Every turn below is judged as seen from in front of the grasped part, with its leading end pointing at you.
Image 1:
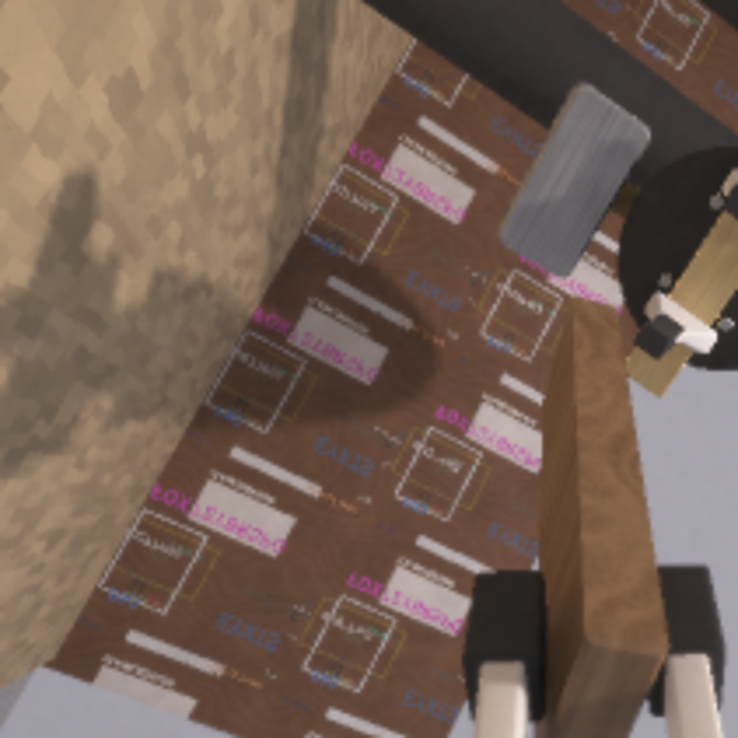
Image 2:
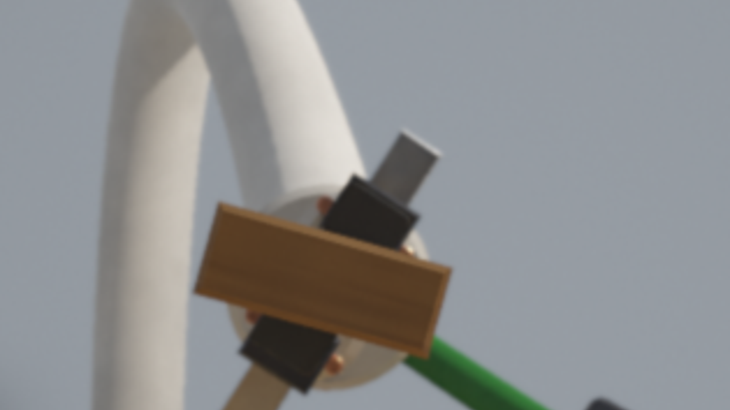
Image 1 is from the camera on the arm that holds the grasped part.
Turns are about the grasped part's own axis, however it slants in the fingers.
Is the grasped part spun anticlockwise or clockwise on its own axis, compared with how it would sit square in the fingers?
Anticlockwise
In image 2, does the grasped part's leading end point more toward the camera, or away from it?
Toward
